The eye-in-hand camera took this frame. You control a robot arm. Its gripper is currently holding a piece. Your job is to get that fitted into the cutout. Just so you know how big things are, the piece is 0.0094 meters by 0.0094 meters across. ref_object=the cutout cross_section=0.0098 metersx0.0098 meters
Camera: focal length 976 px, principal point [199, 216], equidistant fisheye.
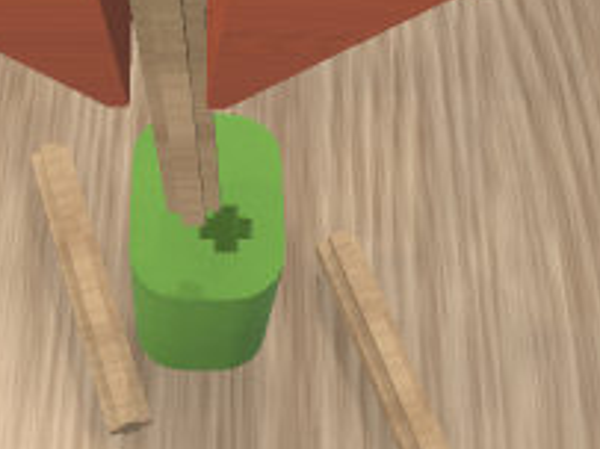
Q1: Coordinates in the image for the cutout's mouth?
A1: [226, 228]
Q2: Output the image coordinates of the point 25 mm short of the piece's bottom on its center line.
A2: [184, 129]
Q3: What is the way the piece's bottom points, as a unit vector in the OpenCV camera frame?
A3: [0.05, 0.45, 0.89]
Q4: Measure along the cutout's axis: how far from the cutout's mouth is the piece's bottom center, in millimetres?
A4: 8.3 mm
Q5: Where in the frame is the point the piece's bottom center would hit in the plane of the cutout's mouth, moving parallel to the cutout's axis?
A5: [192, 223]
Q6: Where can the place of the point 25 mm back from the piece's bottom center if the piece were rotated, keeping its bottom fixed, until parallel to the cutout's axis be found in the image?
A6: [197, 129]
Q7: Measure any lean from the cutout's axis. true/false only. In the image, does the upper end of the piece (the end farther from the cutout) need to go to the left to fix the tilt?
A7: false
